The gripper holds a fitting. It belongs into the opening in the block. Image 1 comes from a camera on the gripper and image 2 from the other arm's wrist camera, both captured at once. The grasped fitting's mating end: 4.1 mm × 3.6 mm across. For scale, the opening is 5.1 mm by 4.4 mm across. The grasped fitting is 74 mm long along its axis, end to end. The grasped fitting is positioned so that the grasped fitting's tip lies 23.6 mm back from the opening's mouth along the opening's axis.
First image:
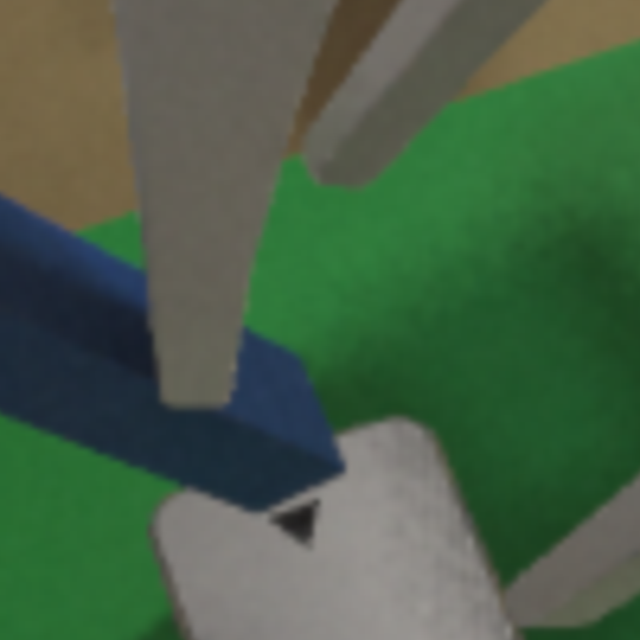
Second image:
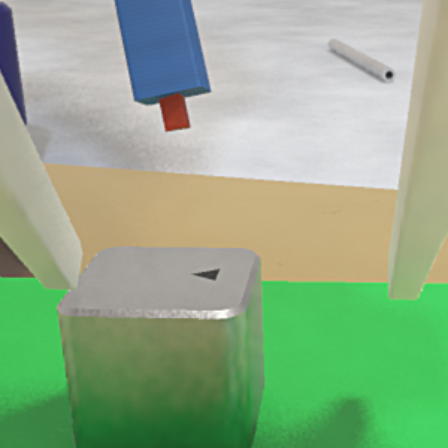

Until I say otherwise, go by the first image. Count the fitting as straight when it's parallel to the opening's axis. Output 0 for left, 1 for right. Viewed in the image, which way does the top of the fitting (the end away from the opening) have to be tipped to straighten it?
1
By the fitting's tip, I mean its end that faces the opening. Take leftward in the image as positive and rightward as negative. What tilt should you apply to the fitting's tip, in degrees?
14.0°
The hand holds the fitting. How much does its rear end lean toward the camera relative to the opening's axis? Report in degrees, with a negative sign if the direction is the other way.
15.4
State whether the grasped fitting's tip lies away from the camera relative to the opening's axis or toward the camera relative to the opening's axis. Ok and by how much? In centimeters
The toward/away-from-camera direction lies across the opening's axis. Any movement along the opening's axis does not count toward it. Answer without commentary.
toward, 0.3 cm
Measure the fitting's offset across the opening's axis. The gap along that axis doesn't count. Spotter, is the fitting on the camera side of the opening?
Yes
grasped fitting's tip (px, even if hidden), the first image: [291, 441]
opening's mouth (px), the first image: [298, 522]
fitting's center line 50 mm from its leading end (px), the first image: [61, 334]
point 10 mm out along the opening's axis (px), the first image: [291, 477]
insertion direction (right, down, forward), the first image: [0.08, 0.43, 0.90]
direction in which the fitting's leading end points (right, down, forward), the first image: [0.28, 0.14, 0.95]
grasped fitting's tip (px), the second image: [180, 128]
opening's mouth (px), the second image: [208, 274]
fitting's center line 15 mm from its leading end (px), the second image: [159, 28]
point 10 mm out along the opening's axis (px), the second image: [205, 215]
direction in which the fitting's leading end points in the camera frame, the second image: [0.19, 0.98, 0.10]
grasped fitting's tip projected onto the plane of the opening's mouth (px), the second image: [190, 273]
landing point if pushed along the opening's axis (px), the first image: [308, 552]
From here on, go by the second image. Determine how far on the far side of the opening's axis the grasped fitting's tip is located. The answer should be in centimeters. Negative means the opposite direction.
0.1
